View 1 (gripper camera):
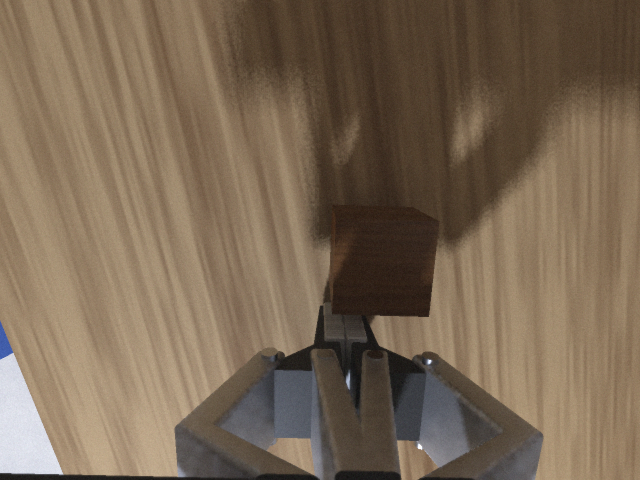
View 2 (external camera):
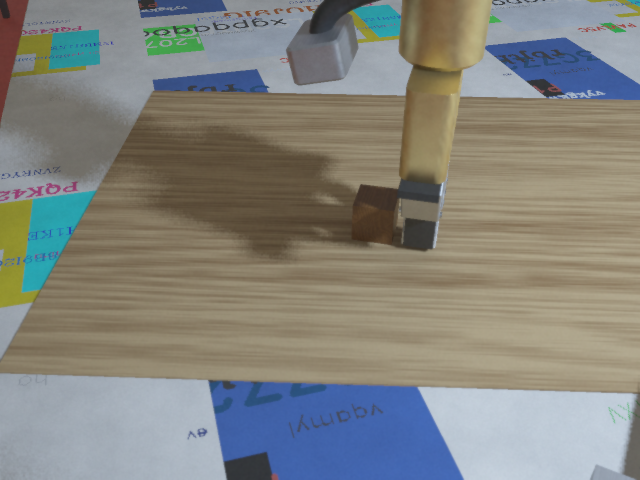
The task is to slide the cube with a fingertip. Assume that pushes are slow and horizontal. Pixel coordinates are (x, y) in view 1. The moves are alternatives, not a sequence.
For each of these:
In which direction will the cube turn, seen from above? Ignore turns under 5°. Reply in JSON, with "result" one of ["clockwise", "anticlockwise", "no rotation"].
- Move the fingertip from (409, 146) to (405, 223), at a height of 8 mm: {"result": "clockwise"}
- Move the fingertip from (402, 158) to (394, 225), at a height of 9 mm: {"result": "clockwise"}
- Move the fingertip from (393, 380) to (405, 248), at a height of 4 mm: {"result": "anticlockwise"}
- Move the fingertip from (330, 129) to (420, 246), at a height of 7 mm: {"result": "clockwise"}
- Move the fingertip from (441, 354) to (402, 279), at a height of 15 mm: {"result": "anticlockwise"}
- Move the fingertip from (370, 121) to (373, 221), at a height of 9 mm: {"result": "no rotation"}
